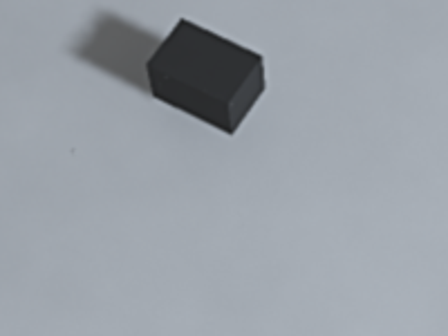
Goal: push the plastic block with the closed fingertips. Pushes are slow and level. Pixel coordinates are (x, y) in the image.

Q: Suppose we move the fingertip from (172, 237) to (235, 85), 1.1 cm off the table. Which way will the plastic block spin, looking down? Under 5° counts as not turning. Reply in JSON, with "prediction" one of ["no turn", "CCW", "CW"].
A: {"prediction": "CCW"}
